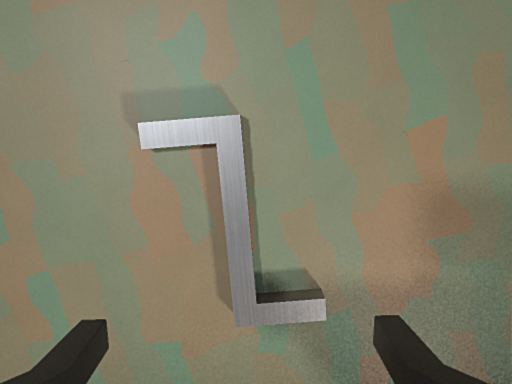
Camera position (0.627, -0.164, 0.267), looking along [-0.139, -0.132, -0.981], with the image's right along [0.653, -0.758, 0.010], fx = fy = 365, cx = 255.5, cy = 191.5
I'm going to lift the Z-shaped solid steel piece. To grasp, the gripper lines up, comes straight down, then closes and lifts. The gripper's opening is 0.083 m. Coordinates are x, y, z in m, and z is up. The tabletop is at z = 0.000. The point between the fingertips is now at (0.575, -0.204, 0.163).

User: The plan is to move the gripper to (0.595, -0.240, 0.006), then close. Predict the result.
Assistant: A finger hits the Z-shaped solid steel piece on the way in.

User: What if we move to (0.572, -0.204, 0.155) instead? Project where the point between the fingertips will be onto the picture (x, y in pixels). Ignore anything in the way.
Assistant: (234, 327)
